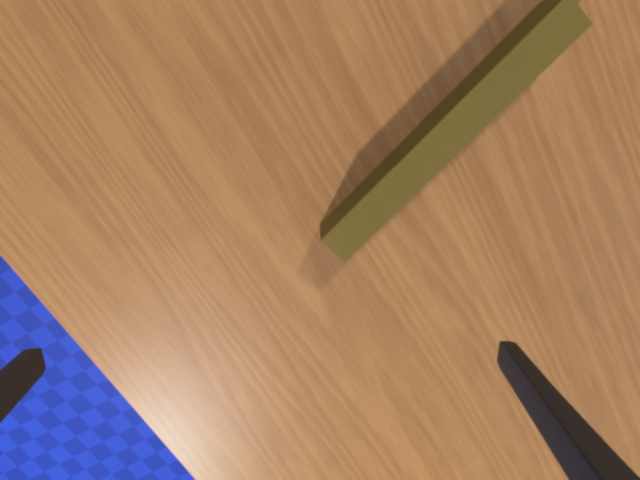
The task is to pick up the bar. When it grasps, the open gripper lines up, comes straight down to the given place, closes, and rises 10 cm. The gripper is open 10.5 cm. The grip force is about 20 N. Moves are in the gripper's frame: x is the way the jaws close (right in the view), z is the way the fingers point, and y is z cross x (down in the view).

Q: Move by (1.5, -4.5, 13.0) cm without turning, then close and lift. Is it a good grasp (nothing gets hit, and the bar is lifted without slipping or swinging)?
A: No.
